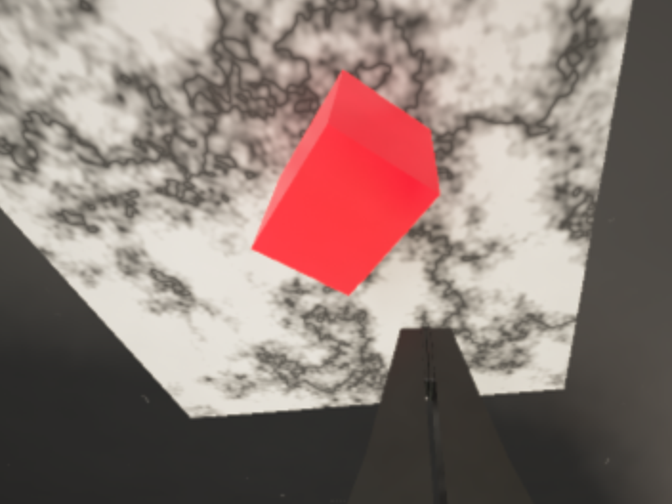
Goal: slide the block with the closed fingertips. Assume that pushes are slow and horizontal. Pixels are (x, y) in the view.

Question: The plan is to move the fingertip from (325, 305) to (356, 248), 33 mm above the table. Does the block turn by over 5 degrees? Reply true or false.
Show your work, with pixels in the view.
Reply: In the view, it goes mostly up.
The center of mass is at (346, 185). Projected to the push's height, it's at (344, 197).
The push's line passes right of the center of mass.
Pushing up, right of the center of mass, turns it counterclockwise.
Answer: true
